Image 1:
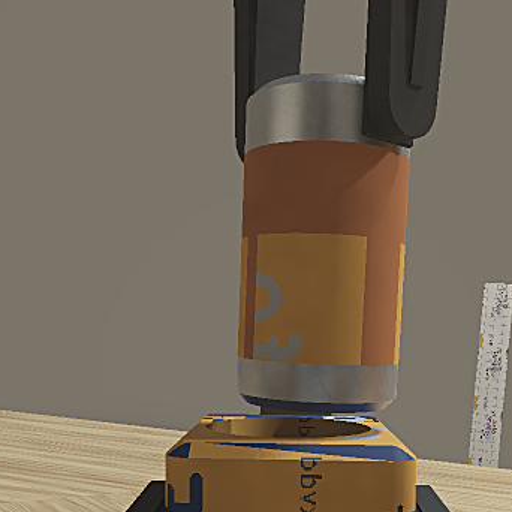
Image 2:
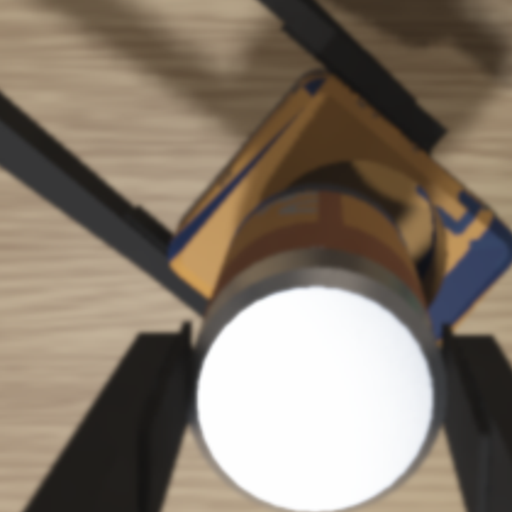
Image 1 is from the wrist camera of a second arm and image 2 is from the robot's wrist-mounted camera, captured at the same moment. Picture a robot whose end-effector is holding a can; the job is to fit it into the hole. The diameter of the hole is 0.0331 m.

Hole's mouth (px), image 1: [288, 426]
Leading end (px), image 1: [315, 403]
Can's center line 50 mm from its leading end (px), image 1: [327, 140]
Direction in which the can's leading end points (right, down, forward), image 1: [-0.04, 0.99, 0.09]
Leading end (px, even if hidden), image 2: [318, 272]
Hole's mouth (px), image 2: [352, 255]
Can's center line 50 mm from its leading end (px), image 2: [316, 377]
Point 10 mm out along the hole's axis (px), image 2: [356, 270]
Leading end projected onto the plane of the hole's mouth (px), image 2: [317, 265]
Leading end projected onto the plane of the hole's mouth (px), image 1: [315, 428]
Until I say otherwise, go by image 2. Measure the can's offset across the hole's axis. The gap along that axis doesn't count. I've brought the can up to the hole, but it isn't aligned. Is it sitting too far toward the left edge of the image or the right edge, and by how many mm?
The left edge, 6.1 mm
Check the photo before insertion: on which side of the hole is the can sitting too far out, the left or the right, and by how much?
The left, 6.1 mm
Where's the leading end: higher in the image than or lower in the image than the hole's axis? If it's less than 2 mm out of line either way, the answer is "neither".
neither
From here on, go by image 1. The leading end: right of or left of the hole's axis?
Right
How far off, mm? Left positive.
-5.2 mm
